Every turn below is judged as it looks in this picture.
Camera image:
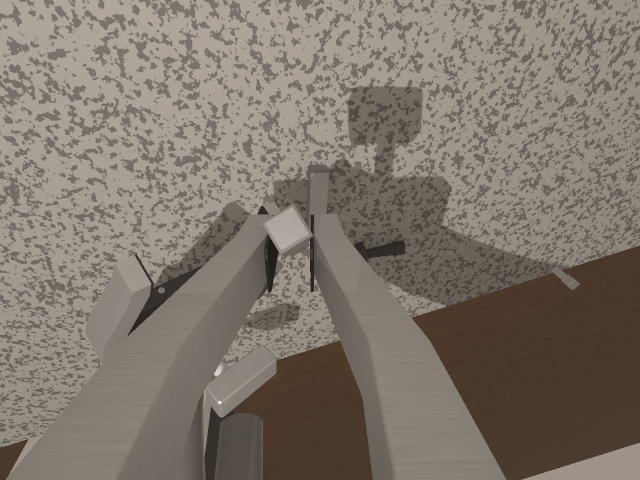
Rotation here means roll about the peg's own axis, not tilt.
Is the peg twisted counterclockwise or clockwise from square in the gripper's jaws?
counterclockwise
